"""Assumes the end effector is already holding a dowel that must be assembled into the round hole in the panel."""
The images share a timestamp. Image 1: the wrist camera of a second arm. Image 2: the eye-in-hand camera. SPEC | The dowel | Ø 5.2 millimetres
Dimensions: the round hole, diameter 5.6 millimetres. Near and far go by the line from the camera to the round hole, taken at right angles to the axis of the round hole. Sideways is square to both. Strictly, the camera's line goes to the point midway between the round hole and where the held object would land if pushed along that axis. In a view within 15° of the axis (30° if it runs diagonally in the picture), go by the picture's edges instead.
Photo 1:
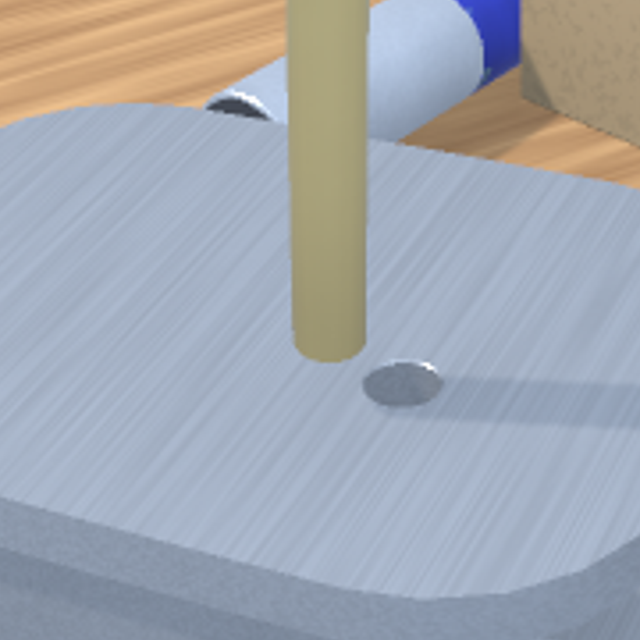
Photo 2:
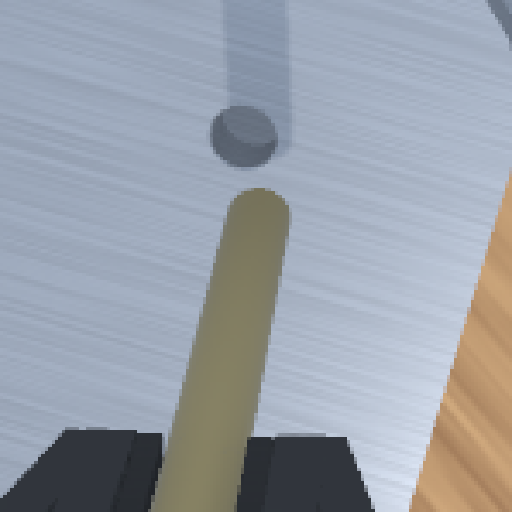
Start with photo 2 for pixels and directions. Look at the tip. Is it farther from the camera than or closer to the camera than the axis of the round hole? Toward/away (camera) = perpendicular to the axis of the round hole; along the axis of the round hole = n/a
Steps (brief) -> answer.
Photo 2: tip at (258, 217), round hole at (243, 137)
Photo 1: tip at (329, 338), round hole at (402, 383)
Let g be the gap along the axis, d the offset away from photo 2's camera, and s the offset to the right in photo 2
s ≈ 3.9 mm
In photo 2 it looks 5.2 mm out along the axis: 0.46 g + 0.89 d - 0.02 s = 5.2
In photo 1 it looks 3.4 mm out along the axis: 0.82 g + 0.32 d - 0.48 s = 3.4
Solving: g = 5.2 mm, d = 3.3 mm
Answer: Farther

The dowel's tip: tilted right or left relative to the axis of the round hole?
Left

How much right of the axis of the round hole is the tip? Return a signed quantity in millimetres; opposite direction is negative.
3.9

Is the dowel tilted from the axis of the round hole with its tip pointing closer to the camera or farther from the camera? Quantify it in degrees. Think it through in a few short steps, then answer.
If it were straight, the dowel would be seen about 29° from end-on
It's seen about 23° from end-on
Its tail end leans 29 - 23 = 6° closer to the camera, so its tip points farther from the camera
Answer: Farther, 6 deg

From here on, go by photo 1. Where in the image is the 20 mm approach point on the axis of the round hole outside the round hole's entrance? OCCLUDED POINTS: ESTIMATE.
(393, 138)

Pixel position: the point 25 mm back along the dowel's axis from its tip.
(327, 36)

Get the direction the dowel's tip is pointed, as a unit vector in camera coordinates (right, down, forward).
[-0.06, 0.77, 0.64]

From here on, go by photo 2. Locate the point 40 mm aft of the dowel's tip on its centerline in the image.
(202, 475)

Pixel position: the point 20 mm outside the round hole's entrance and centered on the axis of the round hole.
(187, 250)

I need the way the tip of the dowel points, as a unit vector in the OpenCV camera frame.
[0.00, -0.22, 0.98]

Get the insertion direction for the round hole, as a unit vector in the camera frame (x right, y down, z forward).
[0.12, -0.28, 0.95]

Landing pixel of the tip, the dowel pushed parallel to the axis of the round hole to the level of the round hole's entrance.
(270, 190)

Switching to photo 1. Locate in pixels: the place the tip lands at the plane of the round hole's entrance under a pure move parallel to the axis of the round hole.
(333, 397)

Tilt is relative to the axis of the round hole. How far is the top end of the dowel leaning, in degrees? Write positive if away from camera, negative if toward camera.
-7°

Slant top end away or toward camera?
away
